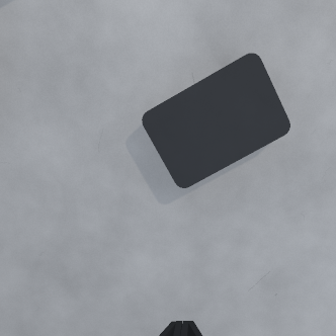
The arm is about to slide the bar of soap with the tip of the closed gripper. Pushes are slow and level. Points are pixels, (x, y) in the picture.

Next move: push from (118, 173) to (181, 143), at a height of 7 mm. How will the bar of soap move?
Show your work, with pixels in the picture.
In the picture, it goes mostly right.
The center of mass is at (216, 124).
The push's line passes through the center of mass.
Pushing right, through the center of mass, slides it with almost no turn.
Answer: It slides along with almost no turn.
